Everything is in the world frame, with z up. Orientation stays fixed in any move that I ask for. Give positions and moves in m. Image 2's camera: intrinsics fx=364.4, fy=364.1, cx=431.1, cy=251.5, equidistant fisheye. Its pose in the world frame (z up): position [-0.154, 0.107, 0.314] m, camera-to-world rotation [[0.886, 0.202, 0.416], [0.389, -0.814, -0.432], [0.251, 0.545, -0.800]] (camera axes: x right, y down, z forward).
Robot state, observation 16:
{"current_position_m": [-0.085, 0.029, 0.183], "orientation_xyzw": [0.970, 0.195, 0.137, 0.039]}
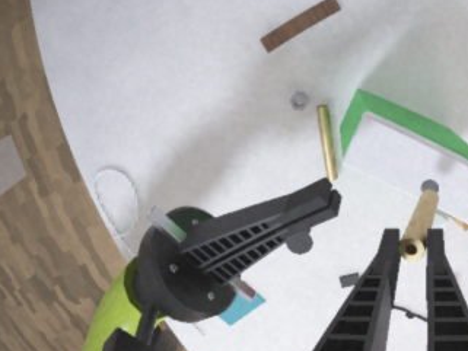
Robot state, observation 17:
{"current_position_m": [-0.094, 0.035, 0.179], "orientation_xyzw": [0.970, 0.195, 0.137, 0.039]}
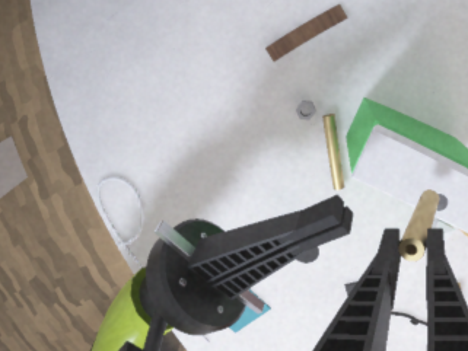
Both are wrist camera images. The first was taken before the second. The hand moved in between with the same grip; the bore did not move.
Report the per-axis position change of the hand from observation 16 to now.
[-0.009, 0.006, -0.004]
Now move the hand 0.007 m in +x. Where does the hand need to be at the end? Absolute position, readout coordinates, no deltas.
[-0.087, 0.035, 0.179]
